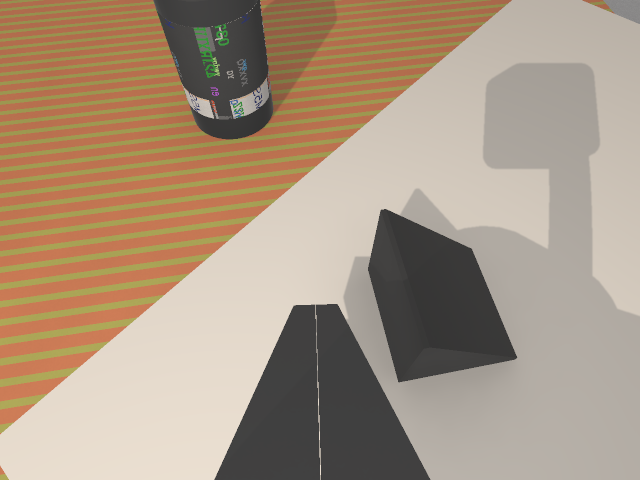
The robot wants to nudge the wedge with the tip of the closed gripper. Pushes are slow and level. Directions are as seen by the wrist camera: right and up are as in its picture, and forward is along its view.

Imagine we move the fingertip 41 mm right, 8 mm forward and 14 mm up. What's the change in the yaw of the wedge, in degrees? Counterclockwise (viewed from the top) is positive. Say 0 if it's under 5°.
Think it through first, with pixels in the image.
The push goes from [316, 321] to [434, 275].
In the image, it goes mostly right.
The center of mass is at [429, 300]. Projected to the push's height, it's at [445, 272].
The push's line passes through the center of mass.
Pushing right, through the center of mass, slides it with almost no turn.
Answer: 0
